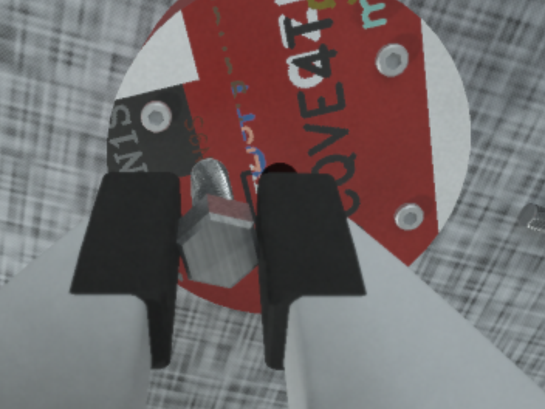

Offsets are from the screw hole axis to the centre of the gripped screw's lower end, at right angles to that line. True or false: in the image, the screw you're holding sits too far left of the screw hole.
True
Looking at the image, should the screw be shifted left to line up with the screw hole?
No
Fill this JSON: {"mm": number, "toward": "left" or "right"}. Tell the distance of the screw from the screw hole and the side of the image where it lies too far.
{"mm": 11.6, "toward": "left"}
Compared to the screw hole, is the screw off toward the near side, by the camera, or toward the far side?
Toward the near side, 9.7 mm.
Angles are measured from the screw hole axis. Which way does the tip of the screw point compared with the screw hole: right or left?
Left
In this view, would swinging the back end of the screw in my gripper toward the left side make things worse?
No
